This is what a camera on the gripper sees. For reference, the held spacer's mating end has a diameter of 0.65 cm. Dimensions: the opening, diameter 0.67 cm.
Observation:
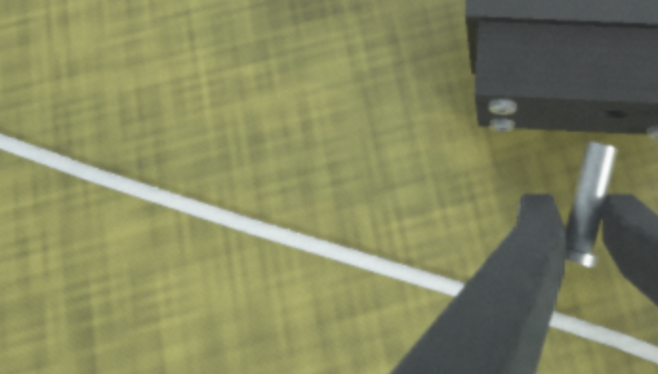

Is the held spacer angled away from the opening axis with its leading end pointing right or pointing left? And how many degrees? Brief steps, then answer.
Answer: Leading end at (602, 145)
20 mm back along its center line: (578, 243)
If it were straight, that would be at (602, 247)
The difference has a component of 24.1 px left
At about 5.14 px/mm, that's 24.1 / 5.14 = 4.7 mm
Its rear end leans asin(4.7 / 20) = 14° that way, so its leading end points right
=> 14° right

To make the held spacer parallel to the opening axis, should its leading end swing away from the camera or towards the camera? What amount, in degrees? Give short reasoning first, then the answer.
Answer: If it were straight, the held spacer would be seen about 78° from end-on
It's seen about 86° from end-on
Its rear end leans 86 - 78 = 8° away from the camera, so its leading end points towards the camera
=> 8° away

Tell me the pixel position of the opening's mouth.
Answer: (612, 114)

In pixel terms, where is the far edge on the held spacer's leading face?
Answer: (602, 147)

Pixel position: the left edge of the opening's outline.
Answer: (595, 114)

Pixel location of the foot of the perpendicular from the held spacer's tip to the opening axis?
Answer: (612, 145)

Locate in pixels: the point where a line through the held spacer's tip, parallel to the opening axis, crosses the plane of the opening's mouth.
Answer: (601, 115)
